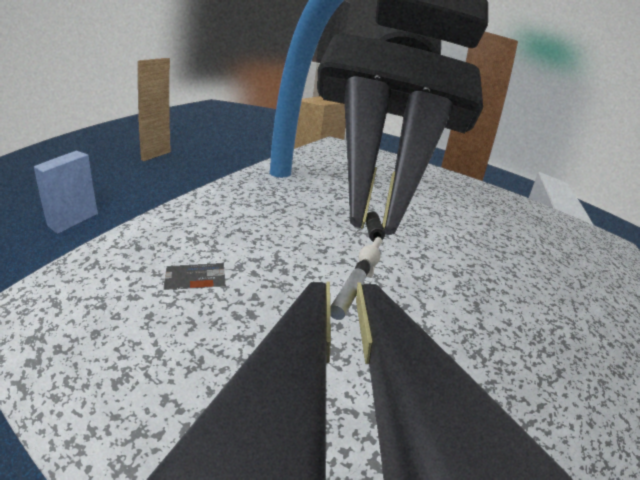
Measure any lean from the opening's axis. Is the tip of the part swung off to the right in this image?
Yes.
